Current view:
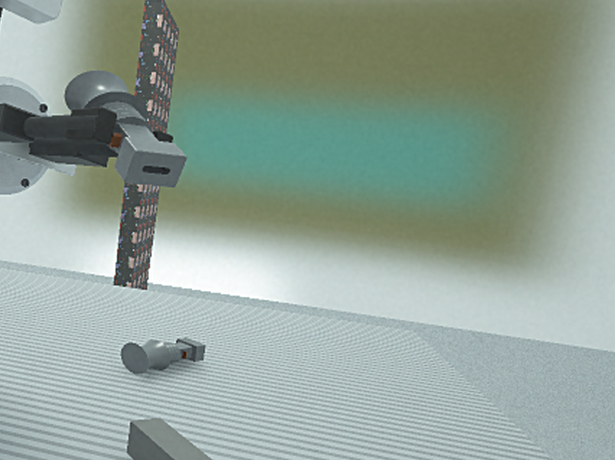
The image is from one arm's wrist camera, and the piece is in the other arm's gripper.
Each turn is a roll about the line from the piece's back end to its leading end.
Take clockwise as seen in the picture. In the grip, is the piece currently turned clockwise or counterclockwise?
counterclockwise
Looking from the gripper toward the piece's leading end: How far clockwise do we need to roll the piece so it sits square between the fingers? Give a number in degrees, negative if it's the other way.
-13
